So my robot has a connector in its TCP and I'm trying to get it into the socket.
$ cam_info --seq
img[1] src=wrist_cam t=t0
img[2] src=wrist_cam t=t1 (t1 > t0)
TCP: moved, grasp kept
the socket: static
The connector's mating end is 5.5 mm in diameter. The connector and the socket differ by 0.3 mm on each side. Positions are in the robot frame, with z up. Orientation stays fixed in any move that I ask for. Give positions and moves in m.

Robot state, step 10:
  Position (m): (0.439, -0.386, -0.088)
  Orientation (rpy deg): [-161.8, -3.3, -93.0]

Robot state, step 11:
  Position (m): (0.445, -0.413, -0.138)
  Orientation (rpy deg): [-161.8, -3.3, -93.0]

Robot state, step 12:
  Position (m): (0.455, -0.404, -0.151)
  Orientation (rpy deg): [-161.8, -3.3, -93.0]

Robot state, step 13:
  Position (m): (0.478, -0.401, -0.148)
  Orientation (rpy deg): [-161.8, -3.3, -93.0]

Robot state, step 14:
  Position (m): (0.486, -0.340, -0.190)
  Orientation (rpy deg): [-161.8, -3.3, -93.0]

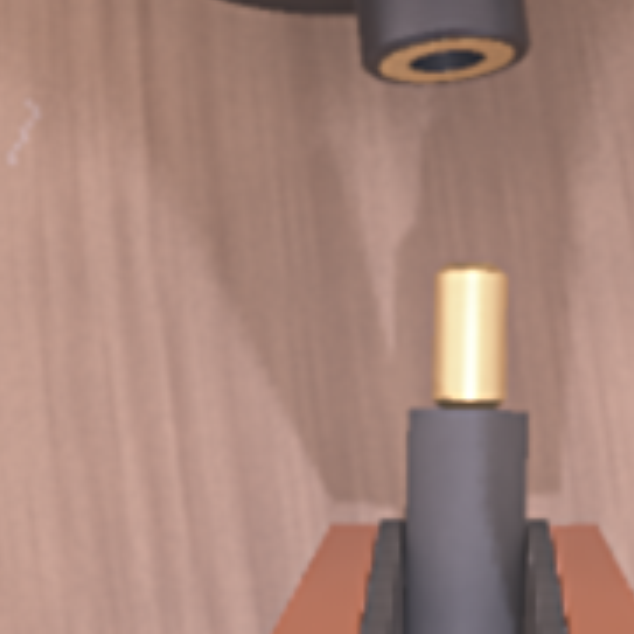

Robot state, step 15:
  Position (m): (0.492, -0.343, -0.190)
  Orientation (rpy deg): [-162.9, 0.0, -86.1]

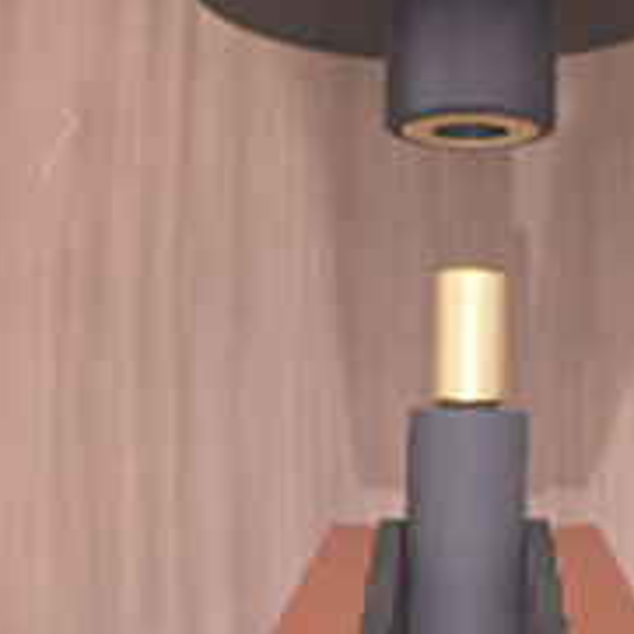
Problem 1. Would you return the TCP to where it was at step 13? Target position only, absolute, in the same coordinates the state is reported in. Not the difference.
(0.478, -0.401, -0.148)
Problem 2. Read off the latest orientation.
[-162.9, 0.0, -86.1]
